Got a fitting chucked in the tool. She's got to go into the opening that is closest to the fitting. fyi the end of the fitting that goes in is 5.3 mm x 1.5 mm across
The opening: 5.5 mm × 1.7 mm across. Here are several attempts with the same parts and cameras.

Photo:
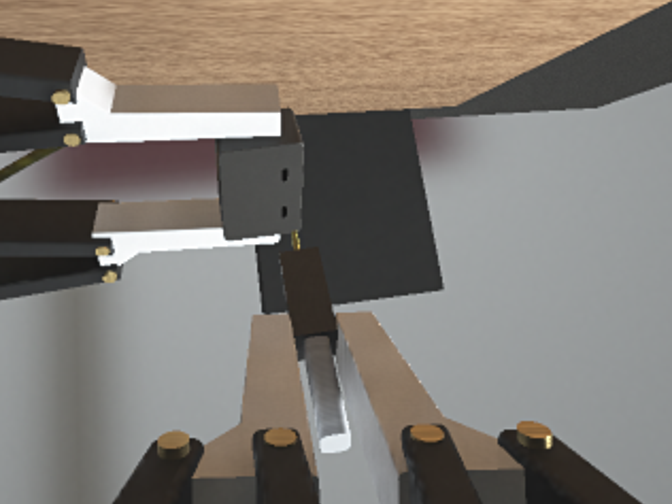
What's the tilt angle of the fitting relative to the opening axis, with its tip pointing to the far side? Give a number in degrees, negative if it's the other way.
0
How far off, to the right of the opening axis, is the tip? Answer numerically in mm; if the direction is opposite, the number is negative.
-2
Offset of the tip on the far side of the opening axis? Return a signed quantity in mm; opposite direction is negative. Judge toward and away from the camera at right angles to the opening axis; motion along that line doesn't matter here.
2

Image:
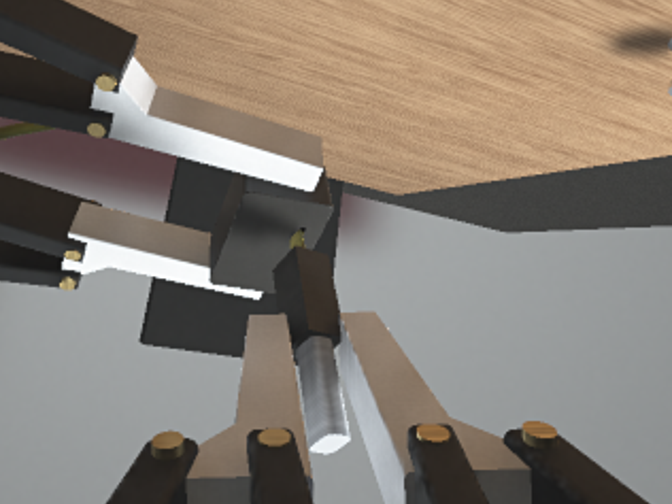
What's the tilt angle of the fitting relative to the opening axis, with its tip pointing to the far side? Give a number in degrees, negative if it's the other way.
-2
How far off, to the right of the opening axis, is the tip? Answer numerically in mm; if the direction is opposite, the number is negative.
-1
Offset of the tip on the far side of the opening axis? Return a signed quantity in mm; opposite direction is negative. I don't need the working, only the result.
0
